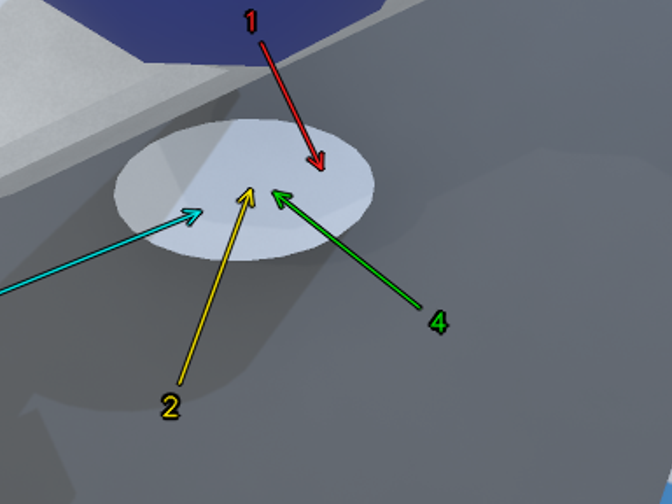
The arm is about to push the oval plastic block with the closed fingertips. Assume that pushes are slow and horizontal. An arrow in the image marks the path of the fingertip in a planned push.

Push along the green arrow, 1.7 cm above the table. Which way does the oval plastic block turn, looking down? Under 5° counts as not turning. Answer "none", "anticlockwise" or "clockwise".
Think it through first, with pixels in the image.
The push goes from (419, 307) to (274, 192).
In the image, it goes mostly left.
The center of mass is at (246, 191).
The push's line passes above the center of mass.
Pushing left, above the center of mass, turns it counterclockwise.
Answer: anticlockwise
